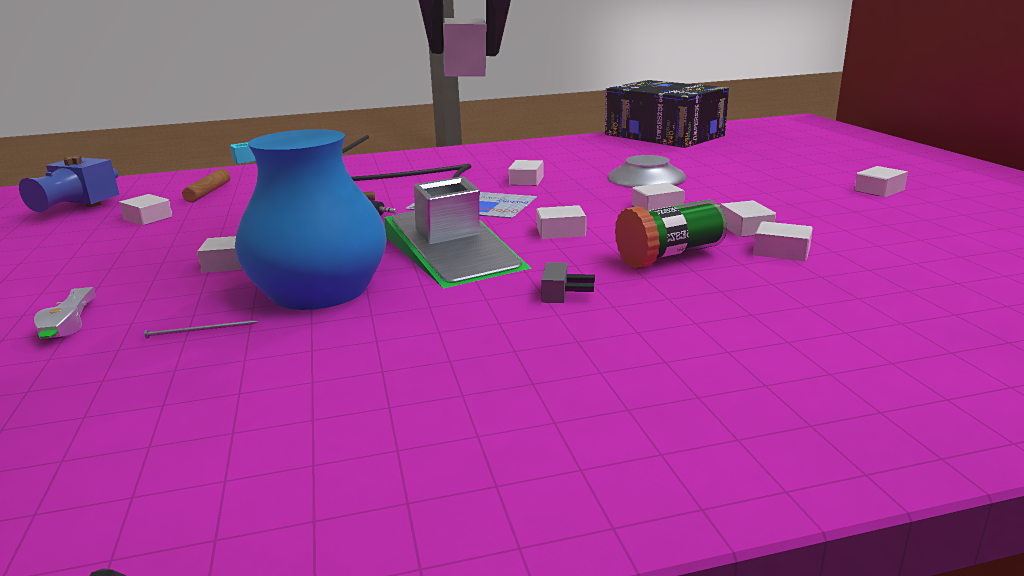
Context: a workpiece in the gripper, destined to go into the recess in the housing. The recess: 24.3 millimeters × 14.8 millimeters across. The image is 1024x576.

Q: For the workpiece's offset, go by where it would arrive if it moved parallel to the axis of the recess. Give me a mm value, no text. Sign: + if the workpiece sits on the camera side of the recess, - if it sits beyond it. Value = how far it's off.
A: -11.1

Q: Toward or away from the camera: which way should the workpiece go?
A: Toward the camera

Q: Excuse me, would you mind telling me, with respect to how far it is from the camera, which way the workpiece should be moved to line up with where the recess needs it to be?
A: Nearer the camera

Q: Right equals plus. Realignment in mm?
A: -11.2 mm
